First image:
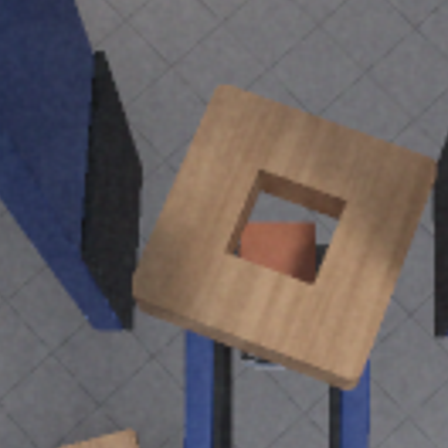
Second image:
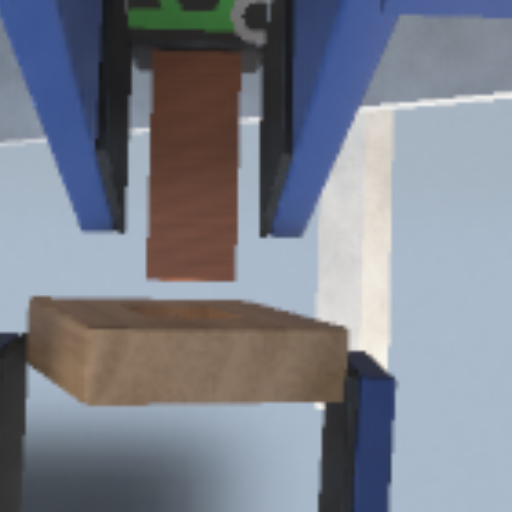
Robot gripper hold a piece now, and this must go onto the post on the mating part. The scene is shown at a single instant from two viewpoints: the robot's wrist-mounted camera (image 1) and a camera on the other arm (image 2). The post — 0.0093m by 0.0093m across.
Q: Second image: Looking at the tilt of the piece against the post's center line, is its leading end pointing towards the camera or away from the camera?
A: towards

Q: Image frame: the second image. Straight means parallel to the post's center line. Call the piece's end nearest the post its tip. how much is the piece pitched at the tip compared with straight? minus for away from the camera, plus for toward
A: +5°

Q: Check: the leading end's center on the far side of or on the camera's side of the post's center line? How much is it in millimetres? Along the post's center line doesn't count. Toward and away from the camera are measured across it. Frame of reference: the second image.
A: far side, 0.9 mm

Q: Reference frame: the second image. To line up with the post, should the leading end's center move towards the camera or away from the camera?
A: towards

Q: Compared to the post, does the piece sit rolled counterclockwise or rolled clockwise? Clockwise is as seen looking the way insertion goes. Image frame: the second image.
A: clockwise

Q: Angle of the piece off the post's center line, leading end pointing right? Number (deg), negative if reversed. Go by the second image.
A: +2

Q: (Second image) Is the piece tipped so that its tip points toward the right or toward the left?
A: Its tip points toward the right.

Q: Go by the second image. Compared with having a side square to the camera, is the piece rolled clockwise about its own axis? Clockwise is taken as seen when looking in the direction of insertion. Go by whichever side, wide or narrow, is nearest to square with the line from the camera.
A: yes

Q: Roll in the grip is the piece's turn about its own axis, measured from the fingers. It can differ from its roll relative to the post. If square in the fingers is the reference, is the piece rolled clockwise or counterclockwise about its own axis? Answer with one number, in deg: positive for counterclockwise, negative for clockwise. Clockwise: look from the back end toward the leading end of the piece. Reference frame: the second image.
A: -20

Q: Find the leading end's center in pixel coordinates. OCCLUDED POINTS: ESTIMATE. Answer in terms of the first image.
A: [285, 245]

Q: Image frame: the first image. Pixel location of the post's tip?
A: [277, 259]

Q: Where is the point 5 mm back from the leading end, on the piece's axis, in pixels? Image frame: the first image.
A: [285, 232]

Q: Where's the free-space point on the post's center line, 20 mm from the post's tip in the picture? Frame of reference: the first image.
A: [271, 220]

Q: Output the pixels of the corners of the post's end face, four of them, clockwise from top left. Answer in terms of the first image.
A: [240, 221], [316, 222], [315, 297], [238, 296]

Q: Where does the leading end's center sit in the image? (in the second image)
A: [180, 311]

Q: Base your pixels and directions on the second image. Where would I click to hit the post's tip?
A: [191, 280]

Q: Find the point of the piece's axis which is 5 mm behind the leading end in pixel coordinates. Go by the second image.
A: [178, 357]

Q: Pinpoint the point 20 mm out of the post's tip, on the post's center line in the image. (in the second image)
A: [186, 470]

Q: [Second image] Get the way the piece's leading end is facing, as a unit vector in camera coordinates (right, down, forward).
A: [0.05, -1.00, -0.02]

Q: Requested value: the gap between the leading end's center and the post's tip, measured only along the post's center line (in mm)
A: 3.3 mm

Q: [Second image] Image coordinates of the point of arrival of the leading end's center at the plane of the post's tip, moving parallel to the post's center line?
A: [181, 280]

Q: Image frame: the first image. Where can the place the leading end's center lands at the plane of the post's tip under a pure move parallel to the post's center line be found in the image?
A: [286, 251]
